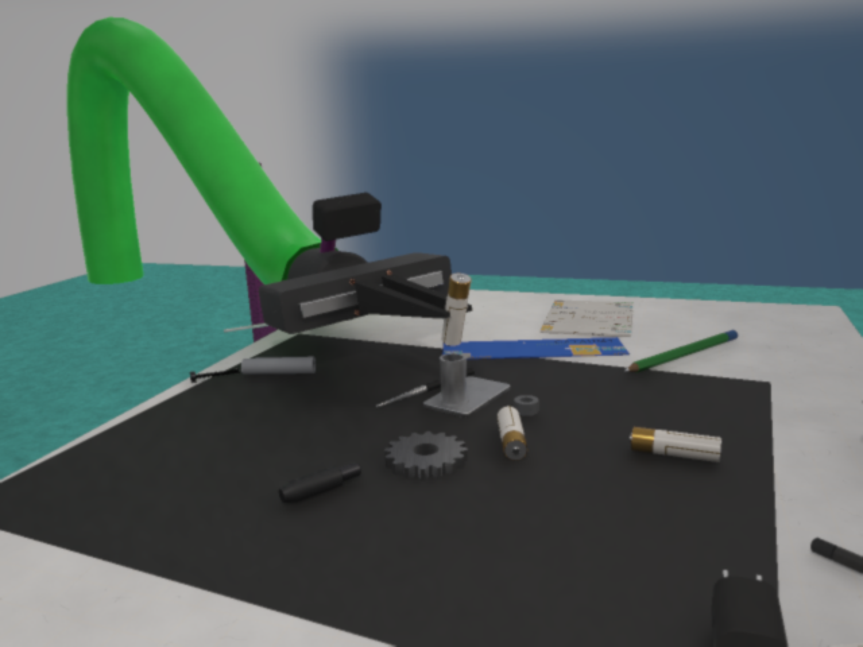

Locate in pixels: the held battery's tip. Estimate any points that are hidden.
[451, 340]

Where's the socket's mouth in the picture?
[452, 357]

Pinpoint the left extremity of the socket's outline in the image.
[442, 357]

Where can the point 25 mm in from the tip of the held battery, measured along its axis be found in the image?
[455, 310]

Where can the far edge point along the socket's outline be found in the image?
[452, 354]

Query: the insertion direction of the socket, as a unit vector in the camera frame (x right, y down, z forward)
[0.04, 0.96, 0.28]

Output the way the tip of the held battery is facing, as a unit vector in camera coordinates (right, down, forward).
[-0.11, 0.84, 0.52]

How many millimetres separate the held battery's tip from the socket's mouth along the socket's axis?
13 mm

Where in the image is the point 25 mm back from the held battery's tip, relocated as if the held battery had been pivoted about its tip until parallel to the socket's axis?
[450, 306]

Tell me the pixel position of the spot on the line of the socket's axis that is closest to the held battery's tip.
[452, 339]

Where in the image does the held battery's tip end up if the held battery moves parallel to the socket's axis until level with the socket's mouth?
[451, 358]

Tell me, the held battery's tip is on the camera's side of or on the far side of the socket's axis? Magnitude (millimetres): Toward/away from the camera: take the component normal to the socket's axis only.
Can't tell exactly from this view: somewhere between 12 mm to the camera's side and 1 mm to the far side. I'd look again from closer, or from another side.

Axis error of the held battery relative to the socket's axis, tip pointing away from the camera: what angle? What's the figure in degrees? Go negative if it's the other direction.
15

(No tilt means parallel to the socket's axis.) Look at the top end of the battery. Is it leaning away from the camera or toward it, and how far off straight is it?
Toward the camera, 15 degrees
